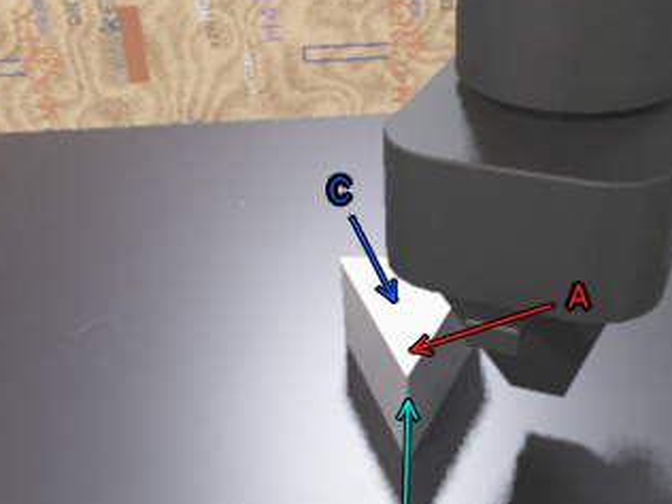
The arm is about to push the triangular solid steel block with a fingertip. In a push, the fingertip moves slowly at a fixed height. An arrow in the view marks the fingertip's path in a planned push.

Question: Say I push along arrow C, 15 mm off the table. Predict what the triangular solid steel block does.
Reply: It slides along with almost no turn.
